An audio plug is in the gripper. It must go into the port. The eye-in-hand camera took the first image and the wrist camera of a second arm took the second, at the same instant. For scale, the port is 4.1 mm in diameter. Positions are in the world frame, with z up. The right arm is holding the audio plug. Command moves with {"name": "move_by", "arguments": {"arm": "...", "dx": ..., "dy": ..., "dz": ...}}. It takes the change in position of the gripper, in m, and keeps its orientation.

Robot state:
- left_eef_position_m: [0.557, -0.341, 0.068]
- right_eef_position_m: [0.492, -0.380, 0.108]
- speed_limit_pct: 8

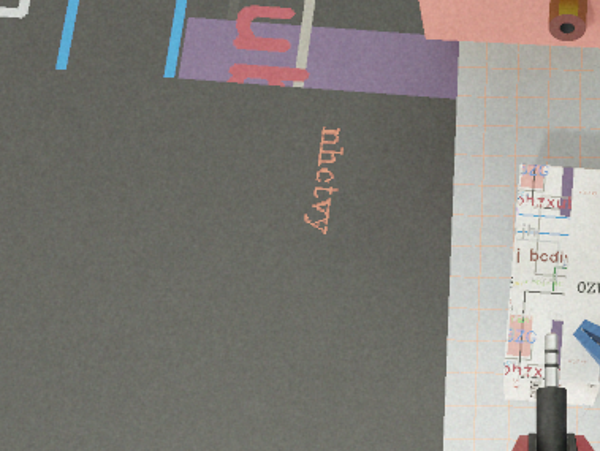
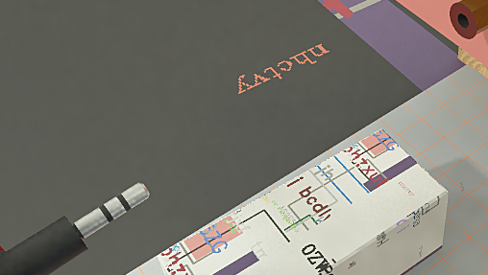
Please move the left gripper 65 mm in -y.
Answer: {"name": "move_by", "arguments": {"arm": "left", "dx": 0.000, "dy": -0.065, "dz": 0.000}}
